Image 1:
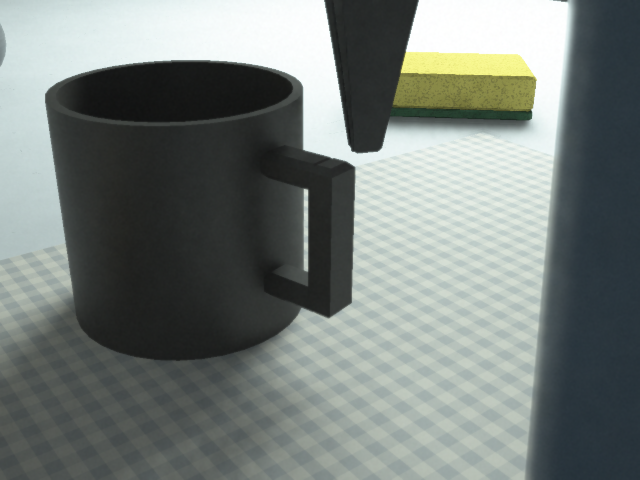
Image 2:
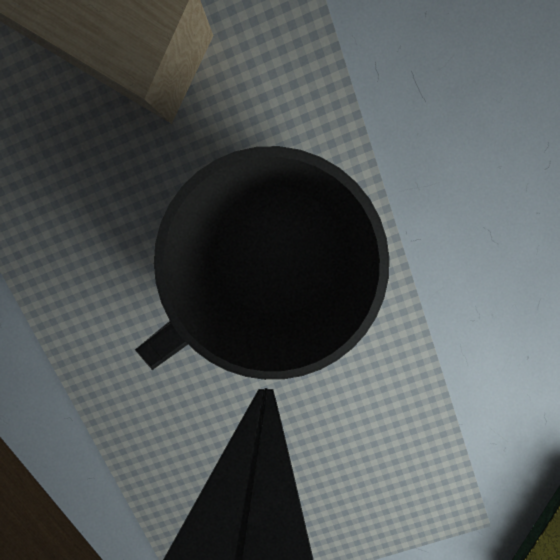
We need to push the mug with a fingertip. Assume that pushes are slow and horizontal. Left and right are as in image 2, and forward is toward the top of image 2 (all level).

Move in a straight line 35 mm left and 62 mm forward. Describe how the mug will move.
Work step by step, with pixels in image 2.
The push goes from (266, 397) to (188, 273).
In image 2, it goes mostly up.
The center of mass is at (266, 263). Projected to the push's height, it's at (263, 269).
The push's line passes left of the center of mass.
Pushing up, left of the center of mass, turns it clockwise.
Answer: It slides, and turns clockwise by about 40° (seen from above).
